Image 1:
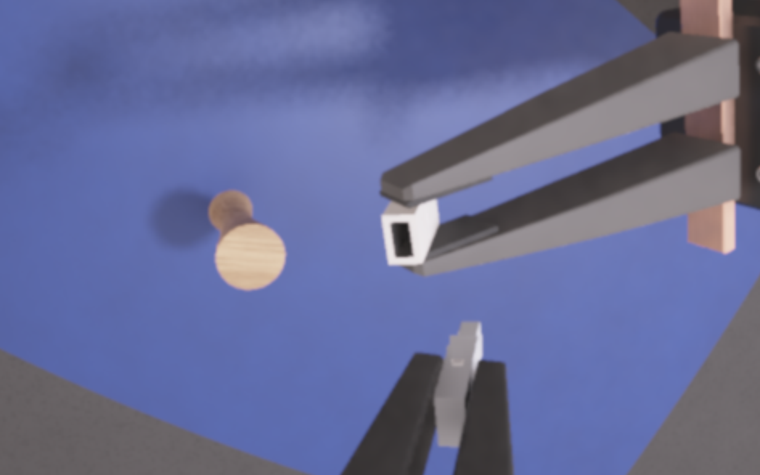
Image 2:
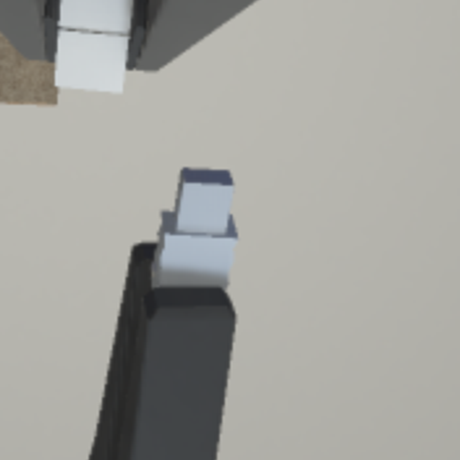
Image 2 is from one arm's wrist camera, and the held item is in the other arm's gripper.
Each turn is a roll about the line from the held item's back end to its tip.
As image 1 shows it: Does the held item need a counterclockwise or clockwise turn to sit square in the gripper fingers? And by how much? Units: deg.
clockwise, 5°
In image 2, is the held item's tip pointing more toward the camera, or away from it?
toward
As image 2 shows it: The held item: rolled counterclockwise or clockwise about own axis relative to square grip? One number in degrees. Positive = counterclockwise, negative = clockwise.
-5
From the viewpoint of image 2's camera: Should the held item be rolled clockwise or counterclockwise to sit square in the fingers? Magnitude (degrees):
counterclockwise, 5°
